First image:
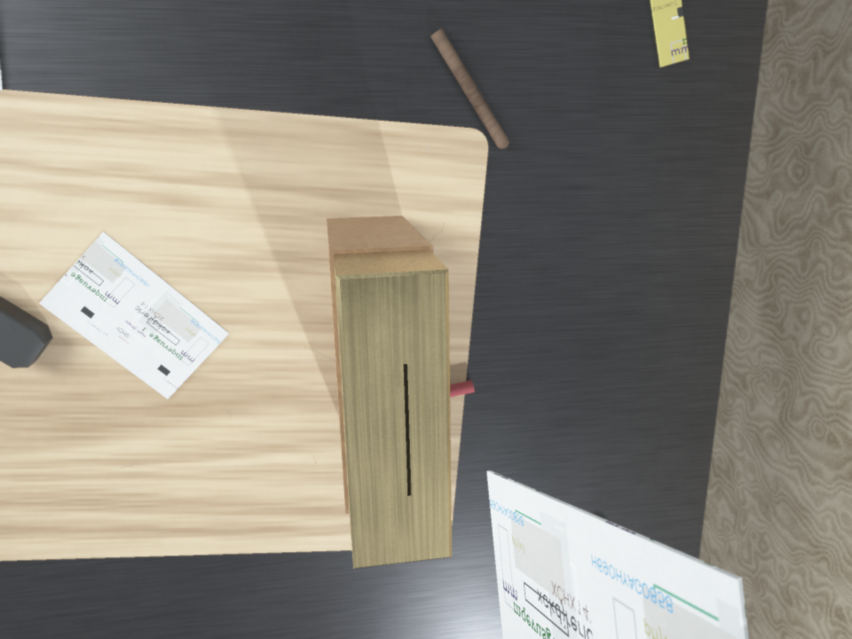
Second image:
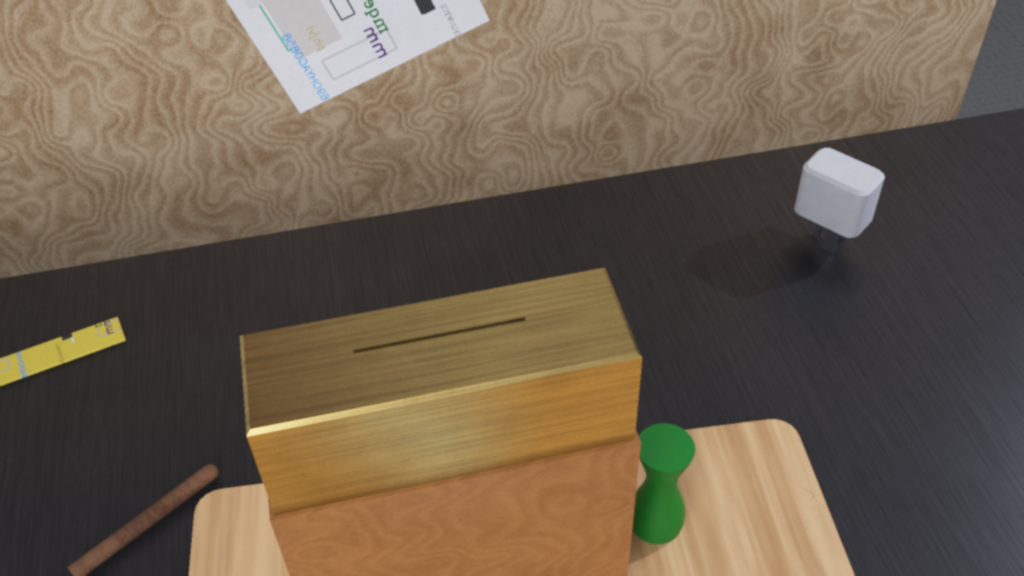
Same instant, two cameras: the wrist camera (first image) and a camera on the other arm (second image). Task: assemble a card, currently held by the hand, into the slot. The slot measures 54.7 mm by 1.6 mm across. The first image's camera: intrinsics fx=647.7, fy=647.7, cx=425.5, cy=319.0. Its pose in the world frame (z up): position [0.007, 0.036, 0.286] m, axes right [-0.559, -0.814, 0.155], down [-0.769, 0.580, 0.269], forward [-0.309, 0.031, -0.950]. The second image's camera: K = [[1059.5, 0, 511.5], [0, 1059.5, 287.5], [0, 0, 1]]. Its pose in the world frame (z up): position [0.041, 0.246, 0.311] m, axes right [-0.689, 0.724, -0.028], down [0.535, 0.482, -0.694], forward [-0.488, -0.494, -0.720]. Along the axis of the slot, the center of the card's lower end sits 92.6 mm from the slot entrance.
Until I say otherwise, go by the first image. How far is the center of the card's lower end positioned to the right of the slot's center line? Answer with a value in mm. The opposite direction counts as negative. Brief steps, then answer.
Tip at x=499, y=582, slot at x=407, y=431
Gap along the axis ≈ 92.6 mm
Pushed straight in, it lands at x=435, y=422
Its miss has a component of 29.0 px to the right
Scale that way ≈ 2.64 px/mm
Offset = 29.0 / 2.64 = 11.0 mm
Answer: 11.0
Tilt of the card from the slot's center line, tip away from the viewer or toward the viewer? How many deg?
17 degrees away
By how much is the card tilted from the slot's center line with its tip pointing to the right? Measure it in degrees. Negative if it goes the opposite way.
-12
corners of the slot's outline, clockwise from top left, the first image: x=403, y=366, x=407, y=365, x=411, y=493, x=407, y=494
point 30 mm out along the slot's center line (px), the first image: x=419, y=470
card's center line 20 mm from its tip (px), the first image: x=532, y=611
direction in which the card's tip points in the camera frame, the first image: [-0.25, 0.08, 0.96]
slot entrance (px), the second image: x=440, y=335
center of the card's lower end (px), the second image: x=393, y=67
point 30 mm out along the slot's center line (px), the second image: x=432, y=267
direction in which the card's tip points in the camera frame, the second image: [0.38, 0.67, 0.64]
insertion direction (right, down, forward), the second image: [0.03, 0.69, 0.72]
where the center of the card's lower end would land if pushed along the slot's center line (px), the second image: x=425, y=312
